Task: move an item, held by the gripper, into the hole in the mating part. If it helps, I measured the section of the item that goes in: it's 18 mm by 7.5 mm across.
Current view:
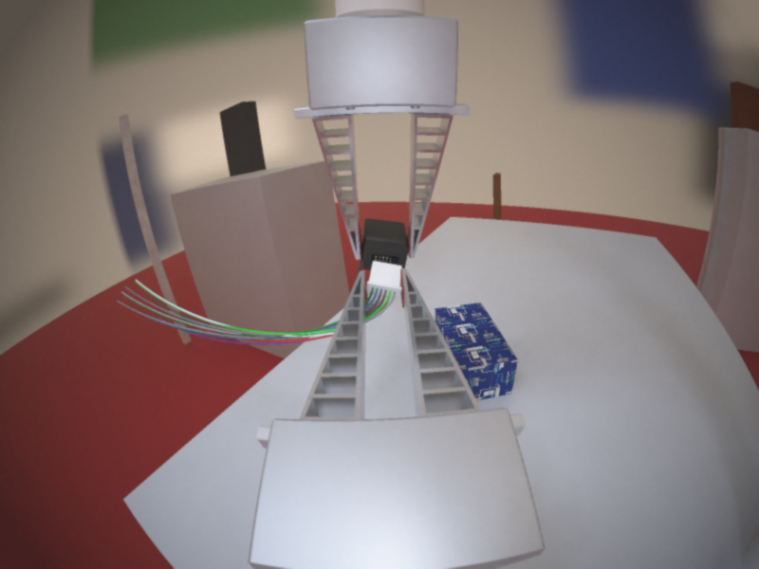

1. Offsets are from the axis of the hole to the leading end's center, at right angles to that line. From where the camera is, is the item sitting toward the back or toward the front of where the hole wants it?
front
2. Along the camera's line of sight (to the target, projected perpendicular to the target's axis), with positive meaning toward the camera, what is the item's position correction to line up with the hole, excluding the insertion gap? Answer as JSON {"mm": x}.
{"mm": -4.4}
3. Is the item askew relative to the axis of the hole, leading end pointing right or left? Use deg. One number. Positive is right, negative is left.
7
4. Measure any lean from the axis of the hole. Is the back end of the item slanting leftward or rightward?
It slants leftward.
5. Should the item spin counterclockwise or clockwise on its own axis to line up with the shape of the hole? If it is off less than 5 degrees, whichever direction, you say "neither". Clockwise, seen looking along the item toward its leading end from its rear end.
neither
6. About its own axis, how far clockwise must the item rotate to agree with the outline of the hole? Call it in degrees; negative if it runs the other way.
-1
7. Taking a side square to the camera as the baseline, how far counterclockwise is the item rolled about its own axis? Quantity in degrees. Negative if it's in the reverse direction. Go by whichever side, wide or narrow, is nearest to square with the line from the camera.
-3
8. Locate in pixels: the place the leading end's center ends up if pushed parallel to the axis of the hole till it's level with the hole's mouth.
(385, 254)
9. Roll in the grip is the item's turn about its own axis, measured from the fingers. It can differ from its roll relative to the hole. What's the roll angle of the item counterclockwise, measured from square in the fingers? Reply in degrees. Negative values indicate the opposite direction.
-11
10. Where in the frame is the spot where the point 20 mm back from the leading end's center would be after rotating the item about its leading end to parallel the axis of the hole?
(388, 287)
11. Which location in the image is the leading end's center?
(386, 267)
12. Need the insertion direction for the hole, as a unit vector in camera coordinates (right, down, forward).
[-0.02, -0.59, 0.81]
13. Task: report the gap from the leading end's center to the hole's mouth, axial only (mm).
16.0 mm
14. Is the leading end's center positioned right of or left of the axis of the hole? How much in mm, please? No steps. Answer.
Right, 0.6 mm
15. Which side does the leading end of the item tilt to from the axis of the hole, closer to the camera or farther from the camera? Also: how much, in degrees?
Closer, 5 degrees
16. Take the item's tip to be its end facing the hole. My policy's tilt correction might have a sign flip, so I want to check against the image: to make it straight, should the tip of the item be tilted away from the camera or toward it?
The tip should be tilted away from the camera.
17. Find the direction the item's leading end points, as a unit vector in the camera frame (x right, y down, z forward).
[0.10, -0.66, 0.75]
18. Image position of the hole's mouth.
(385, 260)
